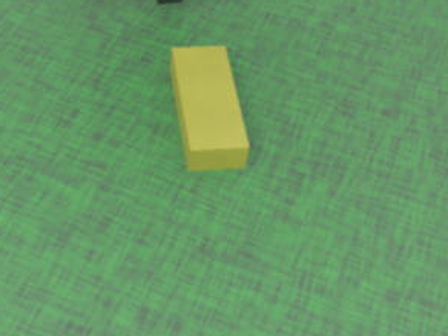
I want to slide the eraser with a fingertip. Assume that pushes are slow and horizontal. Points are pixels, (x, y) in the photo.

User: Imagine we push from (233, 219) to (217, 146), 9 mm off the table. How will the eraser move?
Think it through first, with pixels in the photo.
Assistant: In the photo, it goes mostly up.
The center of mass is at (207, 105).
The push's line passes through the center of mass.
Pushing up, through the center of mass, slides it with almost no turn.
Answer: It slides along with almost no turn.
